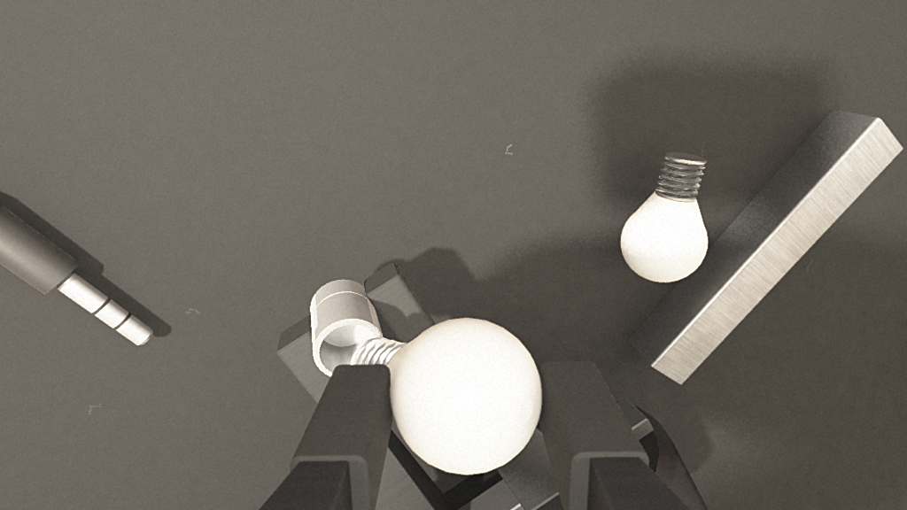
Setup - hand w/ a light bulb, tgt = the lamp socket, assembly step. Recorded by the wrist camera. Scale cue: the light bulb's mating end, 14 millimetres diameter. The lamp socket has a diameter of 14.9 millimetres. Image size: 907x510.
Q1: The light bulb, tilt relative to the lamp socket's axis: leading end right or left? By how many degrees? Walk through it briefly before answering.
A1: Leading end at (372, 365)
30 mm back along its center line: (461, 391)
If it were straight, that would be at (393, 456)
The difference has a component of 81.0 px right
At about 5.23 px/mm, that's 81.0 / 5.23 = 15.5 mm
Its back end leans asin(15.5 / 30) = 31° that way, so its leading end points left
Answer: left, 31 degrees

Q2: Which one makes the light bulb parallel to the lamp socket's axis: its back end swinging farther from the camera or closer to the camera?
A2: farther

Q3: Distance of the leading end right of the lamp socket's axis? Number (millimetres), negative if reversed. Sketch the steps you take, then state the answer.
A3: Leading end at (372, 365), lamp socket at (349, 350)
Gap along the axis ≈ 8.7 mm
Pushed straight in, it lands at (367, 346)
Its miss has a component of 18.4 px right
Scale that way ≈ 4.06 px/mm
Offset = 18.4 / 4.06 = 4.5 mm
Answer: 4.5

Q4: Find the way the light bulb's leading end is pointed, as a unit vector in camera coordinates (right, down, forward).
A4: [-0.70, -0.01, 0.71]

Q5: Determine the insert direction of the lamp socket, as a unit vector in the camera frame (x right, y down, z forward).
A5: [-0.27, -0.37, 0.89]

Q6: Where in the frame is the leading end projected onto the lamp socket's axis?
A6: (353, 370)

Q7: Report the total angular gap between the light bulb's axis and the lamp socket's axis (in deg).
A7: 34 degrees
